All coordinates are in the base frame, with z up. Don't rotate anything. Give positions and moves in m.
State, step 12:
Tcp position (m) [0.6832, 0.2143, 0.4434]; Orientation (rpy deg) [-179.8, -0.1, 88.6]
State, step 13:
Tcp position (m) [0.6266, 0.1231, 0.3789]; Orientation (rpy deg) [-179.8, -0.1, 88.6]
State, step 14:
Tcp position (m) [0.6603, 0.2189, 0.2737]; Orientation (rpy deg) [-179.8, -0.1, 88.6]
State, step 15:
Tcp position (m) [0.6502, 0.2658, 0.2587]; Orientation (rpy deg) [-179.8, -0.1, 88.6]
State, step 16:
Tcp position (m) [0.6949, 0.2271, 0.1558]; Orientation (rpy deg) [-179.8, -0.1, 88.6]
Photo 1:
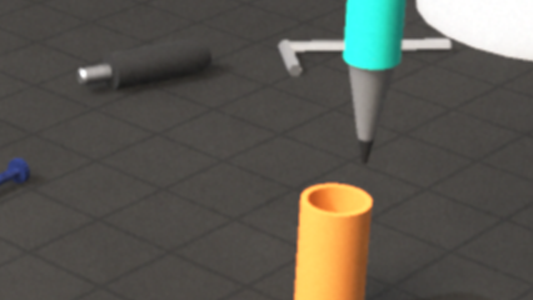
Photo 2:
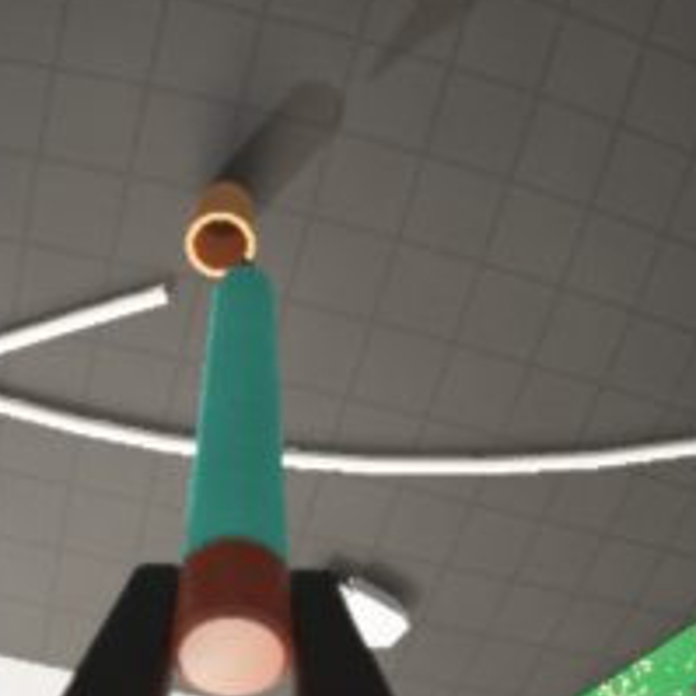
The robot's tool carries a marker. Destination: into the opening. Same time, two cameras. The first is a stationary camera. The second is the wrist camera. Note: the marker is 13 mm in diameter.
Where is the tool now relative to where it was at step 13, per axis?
[0.0683, 0.1040, -0.2231]
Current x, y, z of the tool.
[0.6949, 0.2271, 0.1558]
